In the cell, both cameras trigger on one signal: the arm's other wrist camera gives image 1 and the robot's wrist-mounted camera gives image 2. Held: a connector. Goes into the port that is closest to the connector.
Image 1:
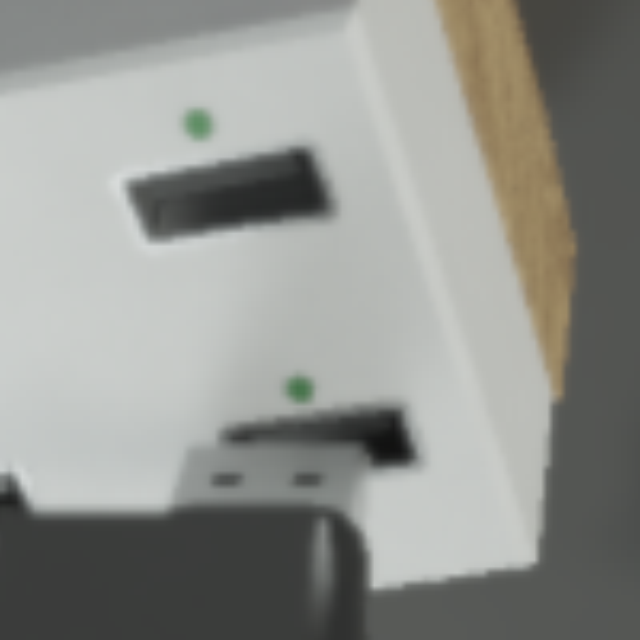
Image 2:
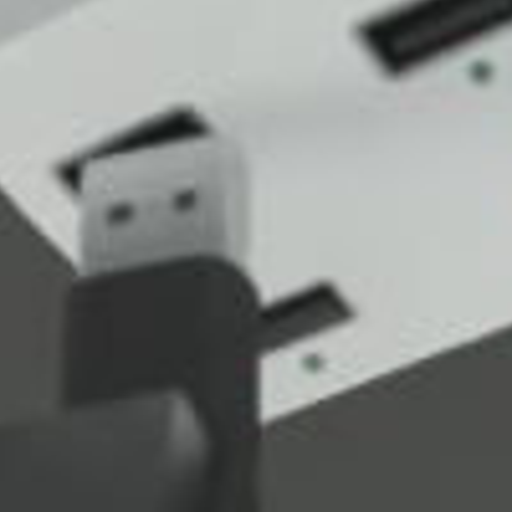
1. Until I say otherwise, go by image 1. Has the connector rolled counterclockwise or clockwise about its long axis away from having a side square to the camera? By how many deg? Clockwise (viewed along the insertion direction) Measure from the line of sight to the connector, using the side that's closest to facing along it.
17 deg counterclockwise
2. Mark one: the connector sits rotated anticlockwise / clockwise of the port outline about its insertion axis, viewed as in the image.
clockwise
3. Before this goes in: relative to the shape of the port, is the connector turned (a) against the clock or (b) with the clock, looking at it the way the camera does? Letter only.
b
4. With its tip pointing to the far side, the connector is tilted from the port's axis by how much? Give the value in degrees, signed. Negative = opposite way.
11
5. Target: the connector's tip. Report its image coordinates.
(279, 472)
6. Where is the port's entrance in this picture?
(324, 449)
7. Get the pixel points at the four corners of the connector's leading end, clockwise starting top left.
(187, 442), (366, 442), (370, 502), (193, 502)
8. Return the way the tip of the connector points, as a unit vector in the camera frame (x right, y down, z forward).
[-0.02, -0.56, 0.83]
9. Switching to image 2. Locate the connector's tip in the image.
(167, 163)
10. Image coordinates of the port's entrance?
(138, 161)
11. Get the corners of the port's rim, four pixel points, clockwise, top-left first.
(55, 170), (185, 109), (221, 152), (93, 211)
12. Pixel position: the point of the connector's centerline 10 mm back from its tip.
(163, 271)
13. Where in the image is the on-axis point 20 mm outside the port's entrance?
(115, 346)
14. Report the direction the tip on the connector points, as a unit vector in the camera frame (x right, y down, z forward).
[-0.05, -0.91, 0.42]
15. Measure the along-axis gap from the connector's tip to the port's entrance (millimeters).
1.9
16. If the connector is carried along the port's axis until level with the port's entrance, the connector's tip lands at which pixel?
(169, 147)
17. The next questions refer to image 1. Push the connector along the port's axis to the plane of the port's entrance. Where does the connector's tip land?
(282, 456)
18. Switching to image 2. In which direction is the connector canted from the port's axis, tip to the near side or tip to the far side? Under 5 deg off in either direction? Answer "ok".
near side
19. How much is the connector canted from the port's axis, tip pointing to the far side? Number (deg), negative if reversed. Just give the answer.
-10
